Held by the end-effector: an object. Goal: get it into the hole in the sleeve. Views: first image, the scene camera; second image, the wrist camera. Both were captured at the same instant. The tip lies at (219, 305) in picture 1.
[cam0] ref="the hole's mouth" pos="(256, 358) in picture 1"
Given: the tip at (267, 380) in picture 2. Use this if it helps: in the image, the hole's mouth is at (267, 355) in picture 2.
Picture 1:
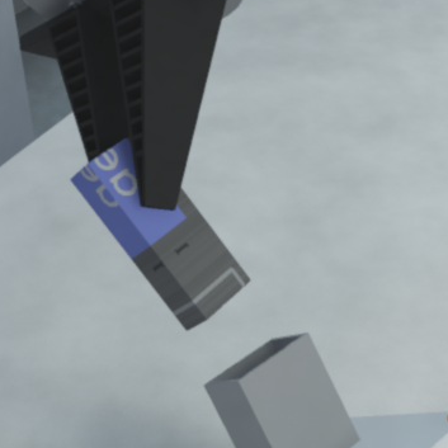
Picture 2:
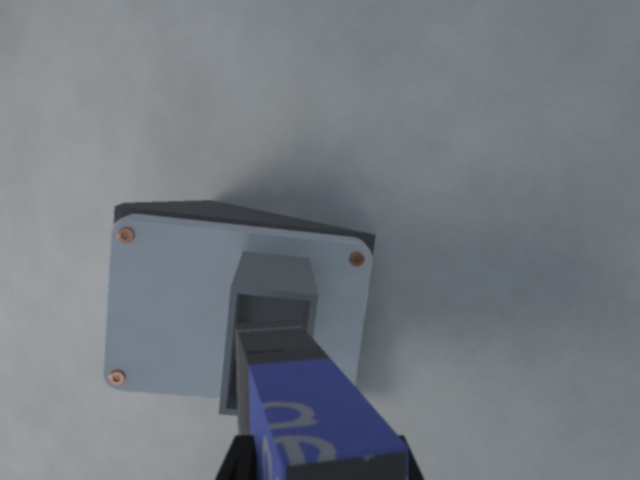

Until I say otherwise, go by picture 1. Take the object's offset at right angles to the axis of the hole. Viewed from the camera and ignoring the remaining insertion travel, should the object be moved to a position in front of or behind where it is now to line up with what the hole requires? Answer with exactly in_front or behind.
behind

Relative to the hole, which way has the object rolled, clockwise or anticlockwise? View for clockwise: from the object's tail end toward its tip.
anticlockwise

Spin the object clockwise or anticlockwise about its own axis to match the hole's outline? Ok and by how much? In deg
7 degrees clockwise

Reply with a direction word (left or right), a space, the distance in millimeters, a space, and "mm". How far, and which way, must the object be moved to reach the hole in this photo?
right 3 mm

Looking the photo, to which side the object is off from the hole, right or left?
Left

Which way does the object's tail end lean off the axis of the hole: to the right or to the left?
left

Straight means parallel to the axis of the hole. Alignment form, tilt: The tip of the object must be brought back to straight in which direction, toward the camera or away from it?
The tip must be brought back 3° away from the camera.

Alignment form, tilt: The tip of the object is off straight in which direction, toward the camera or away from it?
The tip is off straight by 3° toward the camera.
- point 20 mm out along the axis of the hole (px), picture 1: (230, 307)
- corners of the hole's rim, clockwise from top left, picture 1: (209, 382), (271, 340), (301, 335), (239, 378)
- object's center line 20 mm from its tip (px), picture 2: (281, 415)
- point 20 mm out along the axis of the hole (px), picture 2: (265, 390)
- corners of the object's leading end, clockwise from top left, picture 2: (234, 323), (296, 319), (298, 434), (238, 441)
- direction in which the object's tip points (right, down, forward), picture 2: [-0.22, -0.06, 0.97]
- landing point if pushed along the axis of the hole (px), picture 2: (269, 341)
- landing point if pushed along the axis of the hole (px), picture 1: (248, 363)
